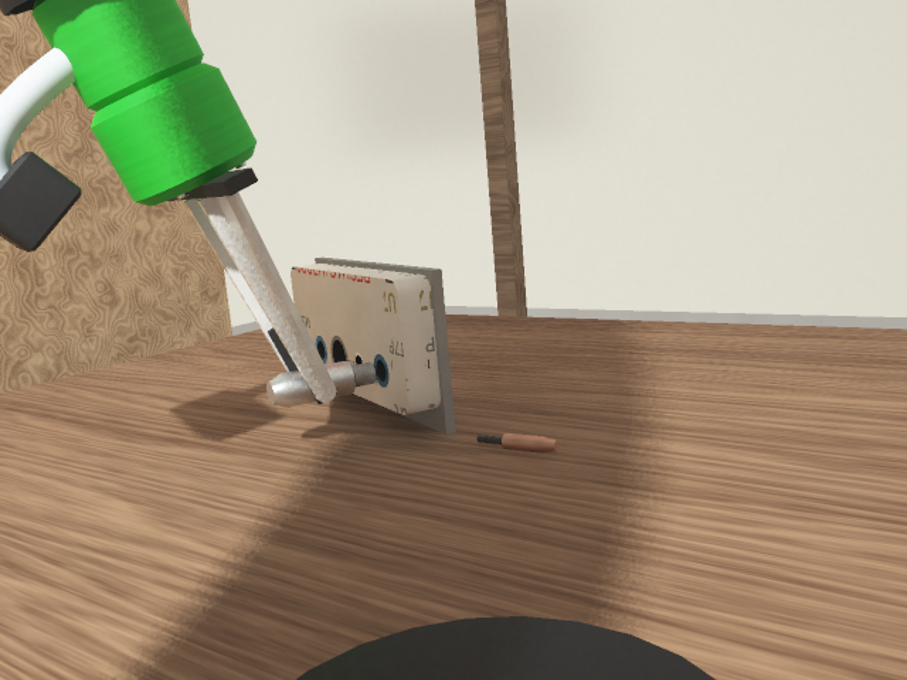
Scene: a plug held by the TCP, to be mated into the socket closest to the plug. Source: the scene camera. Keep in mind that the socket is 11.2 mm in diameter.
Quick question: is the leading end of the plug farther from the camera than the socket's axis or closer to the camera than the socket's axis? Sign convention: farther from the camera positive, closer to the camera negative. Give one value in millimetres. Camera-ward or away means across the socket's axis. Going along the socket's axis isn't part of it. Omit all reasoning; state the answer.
0.0
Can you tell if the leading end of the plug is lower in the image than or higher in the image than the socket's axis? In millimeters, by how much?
0.0 mm
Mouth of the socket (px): (381, 370)
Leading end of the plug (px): (374, 372)
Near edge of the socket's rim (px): (385, 369)
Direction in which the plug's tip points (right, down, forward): [0.86, -0.17, 0.49]
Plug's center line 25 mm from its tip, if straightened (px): (327, 381)
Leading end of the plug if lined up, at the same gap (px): (374, 372)
